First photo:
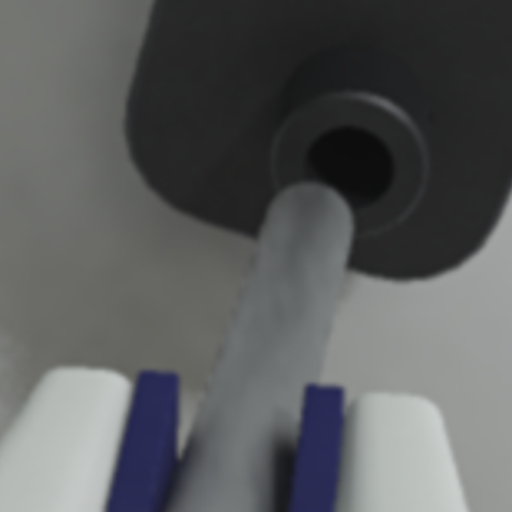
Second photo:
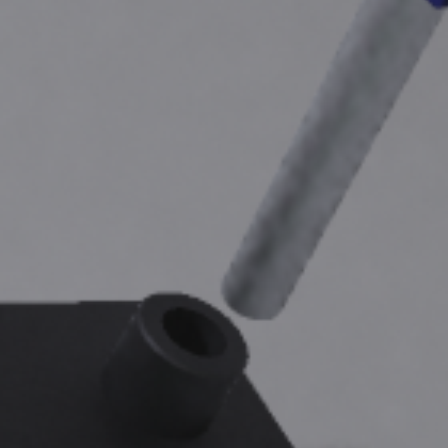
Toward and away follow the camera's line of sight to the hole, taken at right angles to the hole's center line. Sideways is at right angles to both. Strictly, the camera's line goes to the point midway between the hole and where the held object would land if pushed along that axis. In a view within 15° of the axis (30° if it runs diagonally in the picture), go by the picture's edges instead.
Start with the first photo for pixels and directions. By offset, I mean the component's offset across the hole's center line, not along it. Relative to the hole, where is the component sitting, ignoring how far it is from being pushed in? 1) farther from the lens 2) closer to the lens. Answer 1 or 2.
1
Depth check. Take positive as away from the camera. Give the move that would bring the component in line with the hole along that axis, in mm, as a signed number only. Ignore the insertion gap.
-1.7
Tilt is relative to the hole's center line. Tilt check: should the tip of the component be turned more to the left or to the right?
left
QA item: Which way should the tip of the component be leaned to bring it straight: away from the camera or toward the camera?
The tip should be leaned 11° toward the camera.
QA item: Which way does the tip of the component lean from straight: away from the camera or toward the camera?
The tip leans 11° away from the camera.
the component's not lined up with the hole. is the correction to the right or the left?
to the right
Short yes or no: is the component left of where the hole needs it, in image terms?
Yes
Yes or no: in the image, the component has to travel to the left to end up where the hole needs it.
No
